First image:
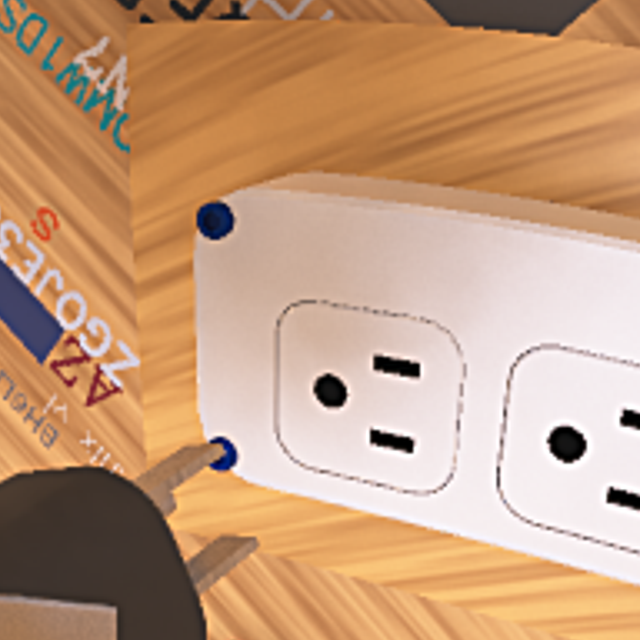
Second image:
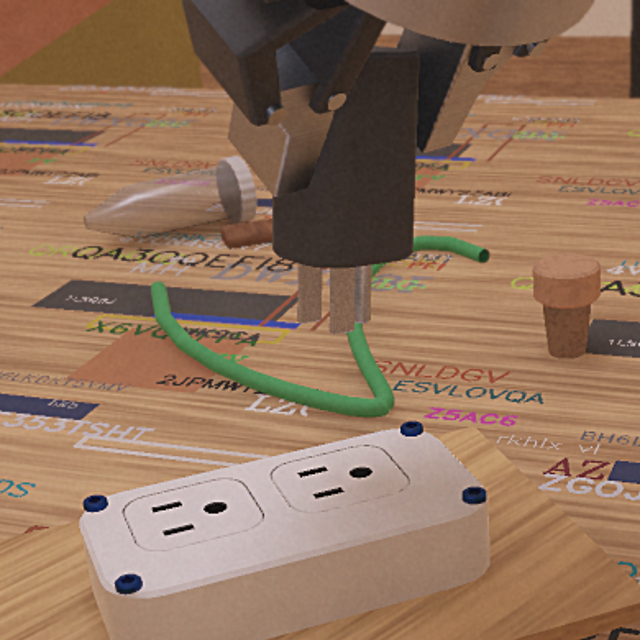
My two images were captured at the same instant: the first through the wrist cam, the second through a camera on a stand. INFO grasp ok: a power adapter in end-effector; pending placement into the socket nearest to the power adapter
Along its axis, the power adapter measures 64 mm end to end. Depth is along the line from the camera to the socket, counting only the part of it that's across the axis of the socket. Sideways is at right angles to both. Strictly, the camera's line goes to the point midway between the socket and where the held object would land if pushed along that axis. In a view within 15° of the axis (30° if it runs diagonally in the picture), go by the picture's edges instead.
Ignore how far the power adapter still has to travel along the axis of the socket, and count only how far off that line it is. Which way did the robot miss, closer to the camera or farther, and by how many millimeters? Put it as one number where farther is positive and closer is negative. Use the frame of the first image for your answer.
+2.6 mm
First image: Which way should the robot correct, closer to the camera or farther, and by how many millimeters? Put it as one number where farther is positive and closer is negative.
-2.6 mm
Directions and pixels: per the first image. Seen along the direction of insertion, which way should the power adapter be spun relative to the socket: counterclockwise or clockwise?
It should be spun clockwise.
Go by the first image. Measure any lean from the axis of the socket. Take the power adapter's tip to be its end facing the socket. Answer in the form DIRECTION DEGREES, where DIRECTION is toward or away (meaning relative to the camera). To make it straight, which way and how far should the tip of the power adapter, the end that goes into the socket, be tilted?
away 9.7
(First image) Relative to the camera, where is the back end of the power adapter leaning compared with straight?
Away from the camera
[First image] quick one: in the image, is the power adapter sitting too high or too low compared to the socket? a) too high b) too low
a
